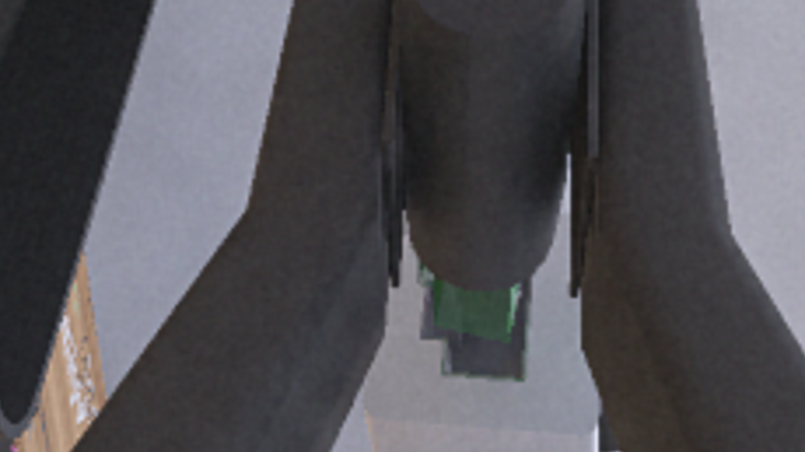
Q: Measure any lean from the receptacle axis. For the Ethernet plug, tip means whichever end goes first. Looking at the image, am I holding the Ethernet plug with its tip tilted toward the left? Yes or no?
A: Yes

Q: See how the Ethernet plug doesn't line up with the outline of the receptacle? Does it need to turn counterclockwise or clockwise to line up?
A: counterclockwise

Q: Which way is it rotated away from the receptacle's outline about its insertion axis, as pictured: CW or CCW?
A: CW

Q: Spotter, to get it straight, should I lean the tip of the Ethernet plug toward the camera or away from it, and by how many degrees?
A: Toward the camera, 3°

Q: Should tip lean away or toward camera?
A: toward

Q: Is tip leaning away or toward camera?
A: away
